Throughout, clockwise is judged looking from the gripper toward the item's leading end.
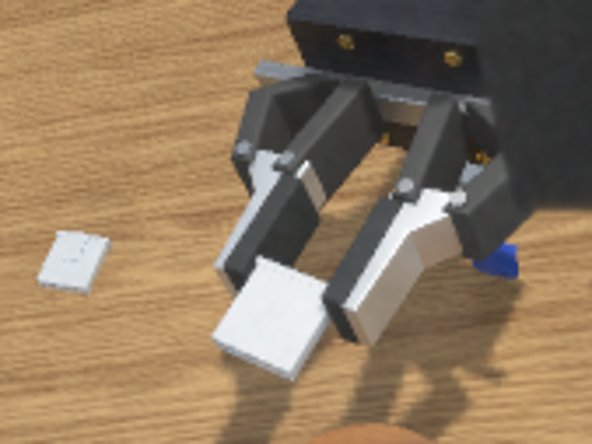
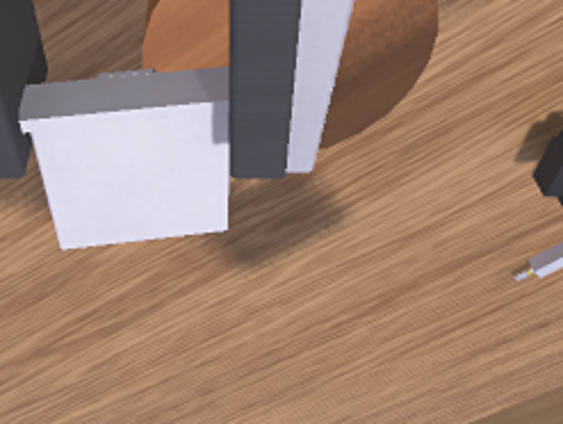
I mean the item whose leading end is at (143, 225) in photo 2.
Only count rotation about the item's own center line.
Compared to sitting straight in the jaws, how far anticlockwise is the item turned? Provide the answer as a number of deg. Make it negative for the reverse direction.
9

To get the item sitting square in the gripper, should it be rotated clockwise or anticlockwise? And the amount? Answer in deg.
clockwise, 9 degrees
